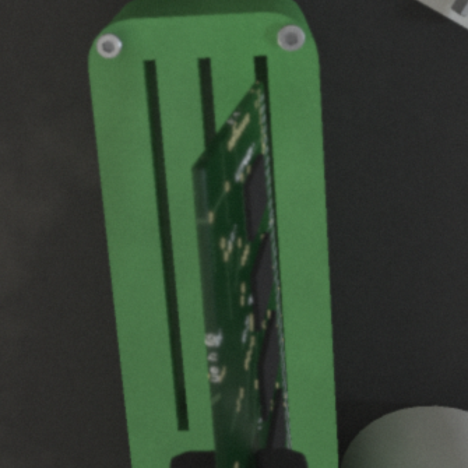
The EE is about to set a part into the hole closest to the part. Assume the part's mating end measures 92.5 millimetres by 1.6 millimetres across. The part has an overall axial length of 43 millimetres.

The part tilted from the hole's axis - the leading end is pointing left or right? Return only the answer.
right
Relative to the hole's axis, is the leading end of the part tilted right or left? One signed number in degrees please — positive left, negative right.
-11
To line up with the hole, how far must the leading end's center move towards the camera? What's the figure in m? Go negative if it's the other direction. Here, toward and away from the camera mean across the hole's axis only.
0.0002
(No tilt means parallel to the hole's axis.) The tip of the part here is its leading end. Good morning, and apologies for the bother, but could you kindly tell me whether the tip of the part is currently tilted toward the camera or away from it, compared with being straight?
Away
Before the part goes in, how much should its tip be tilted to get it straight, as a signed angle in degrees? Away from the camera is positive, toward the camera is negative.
-7°
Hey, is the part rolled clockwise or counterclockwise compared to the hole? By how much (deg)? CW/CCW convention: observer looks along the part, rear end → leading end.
1° counterclockwise
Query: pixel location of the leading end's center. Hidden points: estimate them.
(277, 318)
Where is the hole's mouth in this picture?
(273, 256)
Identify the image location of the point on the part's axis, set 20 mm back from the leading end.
(260, 396)
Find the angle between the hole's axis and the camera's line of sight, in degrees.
36
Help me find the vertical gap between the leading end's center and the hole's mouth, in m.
0.0180
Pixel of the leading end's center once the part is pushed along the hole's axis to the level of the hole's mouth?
(273, 257)
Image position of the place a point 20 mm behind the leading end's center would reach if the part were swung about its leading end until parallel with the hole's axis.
(284, 413)
